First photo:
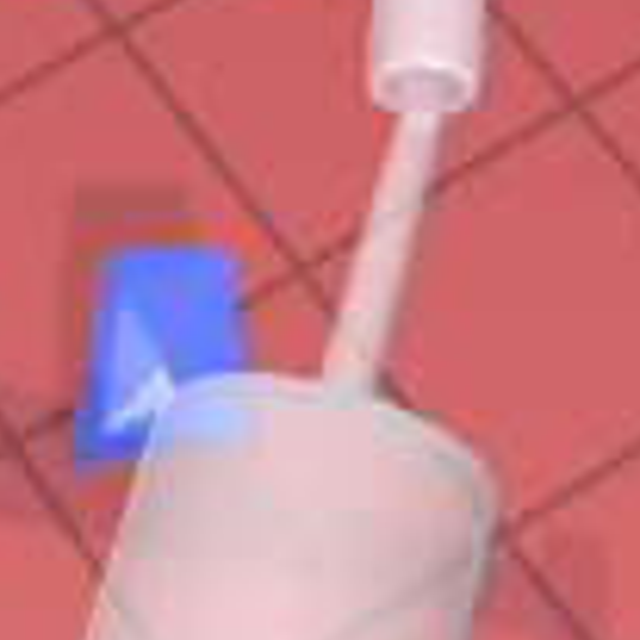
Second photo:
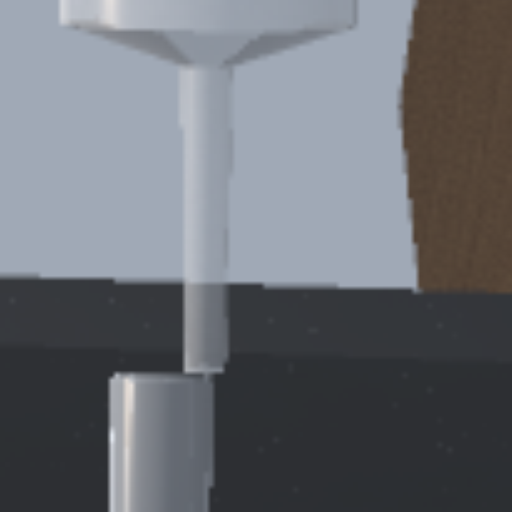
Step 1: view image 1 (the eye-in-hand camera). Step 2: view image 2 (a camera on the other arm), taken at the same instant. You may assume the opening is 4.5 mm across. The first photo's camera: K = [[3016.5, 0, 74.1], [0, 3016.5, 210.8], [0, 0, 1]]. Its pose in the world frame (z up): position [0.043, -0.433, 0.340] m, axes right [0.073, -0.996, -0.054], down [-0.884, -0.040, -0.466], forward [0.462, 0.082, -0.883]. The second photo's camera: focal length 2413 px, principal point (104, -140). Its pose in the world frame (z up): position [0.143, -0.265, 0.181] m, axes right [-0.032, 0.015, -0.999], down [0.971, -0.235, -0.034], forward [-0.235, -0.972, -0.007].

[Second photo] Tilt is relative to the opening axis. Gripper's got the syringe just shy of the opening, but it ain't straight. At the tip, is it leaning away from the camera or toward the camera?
Away
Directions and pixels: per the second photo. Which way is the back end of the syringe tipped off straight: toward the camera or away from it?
The back end is tipped toward the camera.
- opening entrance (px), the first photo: (422, 92)
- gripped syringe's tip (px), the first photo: (420, 121)
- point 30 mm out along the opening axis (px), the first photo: (395, 536)
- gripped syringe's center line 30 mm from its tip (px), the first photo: (301, 544)
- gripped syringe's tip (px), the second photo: (204, 370)
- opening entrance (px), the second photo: (161, 375)
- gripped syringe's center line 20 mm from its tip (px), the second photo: (207, 86)
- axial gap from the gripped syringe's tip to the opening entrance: 0.4 mm
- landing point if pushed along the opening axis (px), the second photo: (204, 376)
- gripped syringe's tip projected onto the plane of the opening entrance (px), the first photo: (421, 116)
